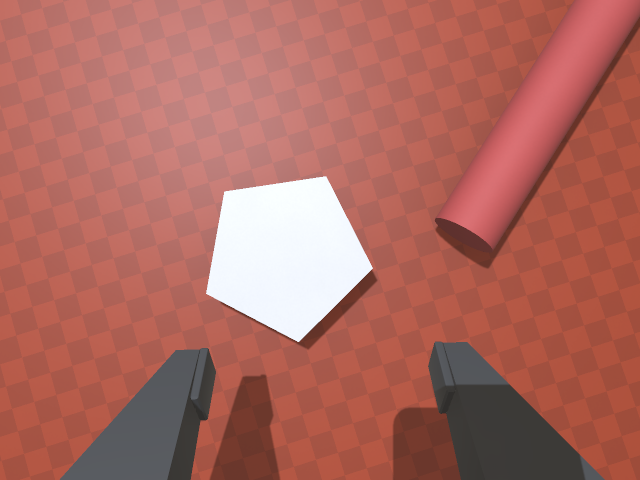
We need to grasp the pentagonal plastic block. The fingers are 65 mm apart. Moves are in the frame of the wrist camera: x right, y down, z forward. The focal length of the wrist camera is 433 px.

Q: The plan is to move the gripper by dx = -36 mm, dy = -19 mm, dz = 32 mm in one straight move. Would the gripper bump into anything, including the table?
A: Yes.

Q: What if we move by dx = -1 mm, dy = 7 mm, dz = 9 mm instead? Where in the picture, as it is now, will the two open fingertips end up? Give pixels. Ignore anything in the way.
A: (215, 373) and (419, 368)

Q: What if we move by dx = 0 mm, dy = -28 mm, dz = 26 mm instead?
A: (230, 259) and (412, 255)

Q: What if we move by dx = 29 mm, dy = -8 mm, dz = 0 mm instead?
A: (309, 331) and (526, 325)

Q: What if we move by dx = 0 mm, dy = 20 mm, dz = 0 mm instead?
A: (212, 425) and (430, 419)
